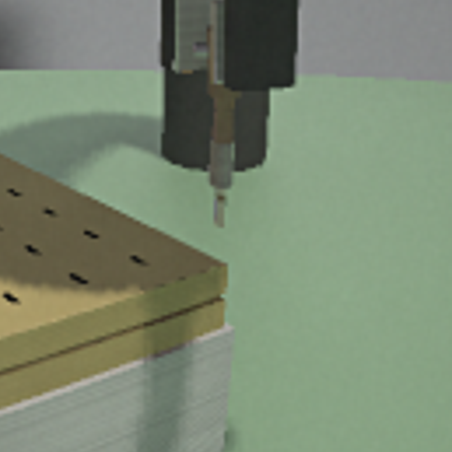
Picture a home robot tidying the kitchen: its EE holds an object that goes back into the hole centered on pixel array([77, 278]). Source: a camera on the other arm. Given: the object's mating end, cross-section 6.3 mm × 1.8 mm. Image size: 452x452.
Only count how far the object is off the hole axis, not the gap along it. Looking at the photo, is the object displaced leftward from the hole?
No
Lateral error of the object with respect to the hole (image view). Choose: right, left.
Right
